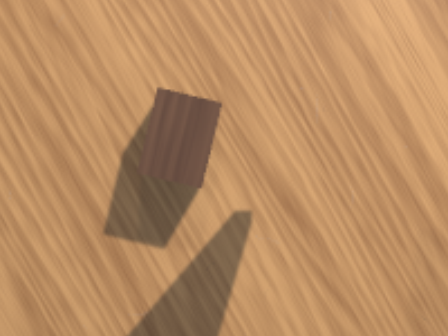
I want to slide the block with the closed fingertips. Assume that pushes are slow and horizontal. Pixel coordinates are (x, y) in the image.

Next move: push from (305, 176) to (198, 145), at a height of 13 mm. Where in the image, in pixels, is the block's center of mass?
(180, 139)

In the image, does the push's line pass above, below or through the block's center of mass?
Through it

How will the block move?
It slides along with almost no turn.
